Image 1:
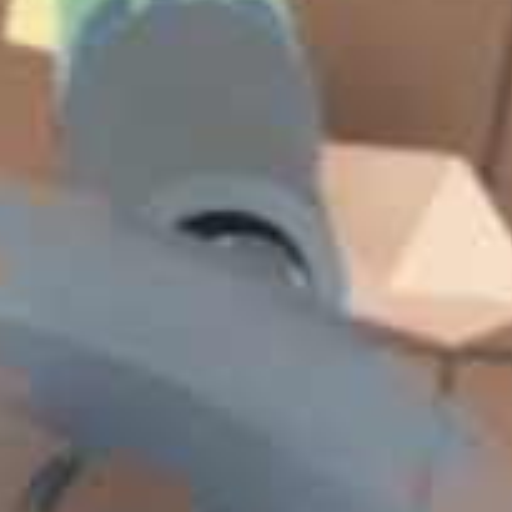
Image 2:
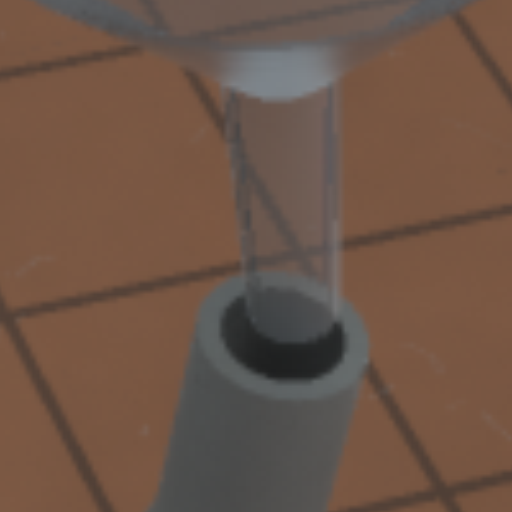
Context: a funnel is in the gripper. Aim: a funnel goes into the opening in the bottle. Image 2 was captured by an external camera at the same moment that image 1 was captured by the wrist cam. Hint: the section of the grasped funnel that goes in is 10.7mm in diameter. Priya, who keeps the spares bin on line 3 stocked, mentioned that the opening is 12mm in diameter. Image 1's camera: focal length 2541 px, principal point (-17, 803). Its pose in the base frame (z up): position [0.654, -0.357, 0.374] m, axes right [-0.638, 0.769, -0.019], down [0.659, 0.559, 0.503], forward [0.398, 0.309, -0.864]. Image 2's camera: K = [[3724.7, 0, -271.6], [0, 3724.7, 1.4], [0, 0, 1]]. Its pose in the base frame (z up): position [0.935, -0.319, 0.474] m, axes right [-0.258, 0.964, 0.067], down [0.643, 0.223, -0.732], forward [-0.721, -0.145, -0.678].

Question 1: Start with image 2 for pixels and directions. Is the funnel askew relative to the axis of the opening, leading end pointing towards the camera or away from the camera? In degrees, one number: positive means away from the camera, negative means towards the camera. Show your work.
Leading end at (293, 306)
30 mm back along its center line: (282, 106)
If it were straight, that would be at (350, 77)
The difference has a component of 37.0 px towards the camera
At about 7.64 px/mm, that's 37.0 / 7.64 = 4.8 mm
Its back end leans asin(4.8 / 30) = 9° that way, so its leading end points away from the camera
Answer: 9
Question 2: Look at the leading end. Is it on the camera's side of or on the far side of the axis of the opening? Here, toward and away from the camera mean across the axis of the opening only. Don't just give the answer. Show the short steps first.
Image 2: leading end at (293, 306), opening at (283, 334)
Image 1: leading end at (241, 300), opening at (219, 300)
Let g be the gap along the axis, d the offset away from image 2's camera, and s the offset to the right in image 2
s ≈ 0.3 mm
In image 2 it looks 2.8 mm out along the axis: 0.69 g + 0.72 d = 2.8
In image 1 it looks 0.3 mm out along the axis: 0.33 g - 0.56 d + 0.76 s = 0.3
Solving: g = 2.6 mm, d = 1.4 mm
Answer: Far side
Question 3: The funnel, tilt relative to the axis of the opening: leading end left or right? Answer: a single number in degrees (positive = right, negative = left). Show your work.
Leading end at (293, 306)
30 mm back along its center line: (282, 106)
If it were straight, that would be at (350, 77)
The difference has a component of 59.5 px left
At about 11.44 px/mm, that's 59.5 / 11.44 = 5.2 mm
Its back end leans asin(5.2 / 30) = 10° that way, so its leading end points right
Answer: 10
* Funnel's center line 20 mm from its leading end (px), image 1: (181, 416)
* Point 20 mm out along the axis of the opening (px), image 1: (241, 416)
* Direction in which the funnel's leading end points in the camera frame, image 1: [0.26, -0.49, 0.83]
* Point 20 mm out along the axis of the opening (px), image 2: (320, 186)
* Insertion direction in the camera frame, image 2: [-0.07, 0.73, 0.68]
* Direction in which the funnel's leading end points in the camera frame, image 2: [0.15, 0.65, 0.75]
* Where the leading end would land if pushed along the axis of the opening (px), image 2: (288, 324)
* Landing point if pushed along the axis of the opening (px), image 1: (238, 287)
